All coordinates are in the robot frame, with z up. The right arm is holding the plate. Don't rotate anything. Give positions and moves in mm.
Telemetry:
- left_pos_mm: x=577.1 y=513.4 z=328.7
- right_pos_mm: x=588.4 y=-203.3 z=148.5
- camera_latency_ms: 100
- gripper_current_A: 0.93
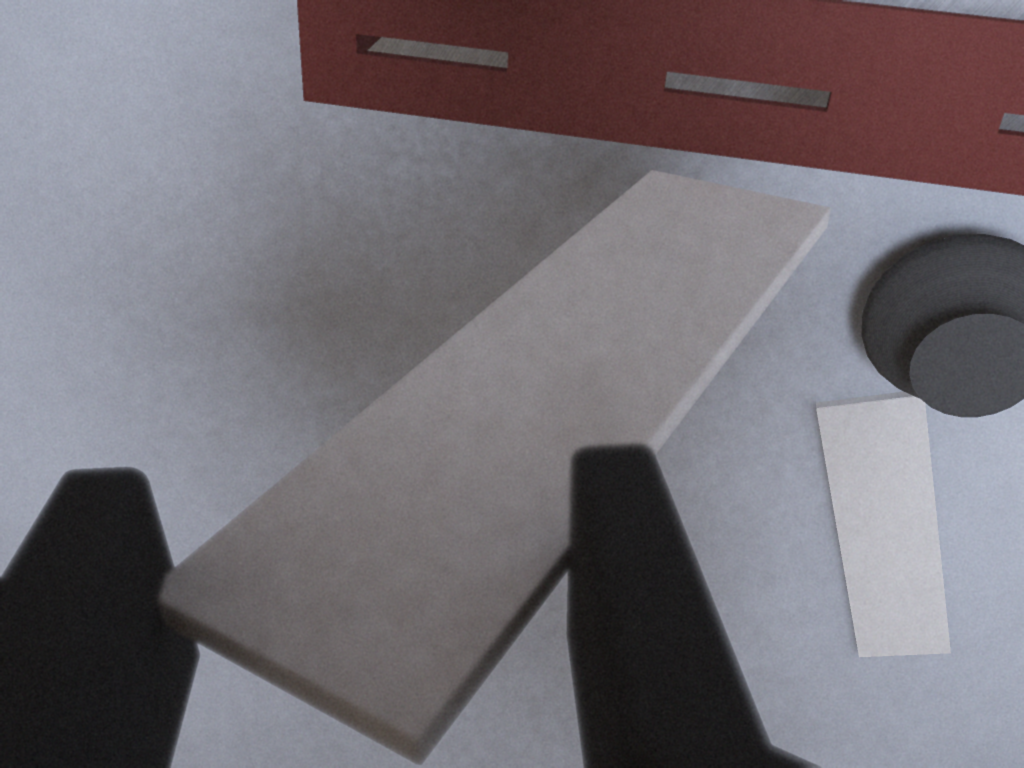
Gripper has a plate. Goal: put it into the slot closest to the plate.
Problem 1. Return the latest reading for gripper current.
0.93 A
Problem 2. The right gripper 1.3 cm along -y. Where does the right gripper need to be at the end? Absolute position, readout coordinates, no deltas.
x=588.4 y=-216.3 z=148.5
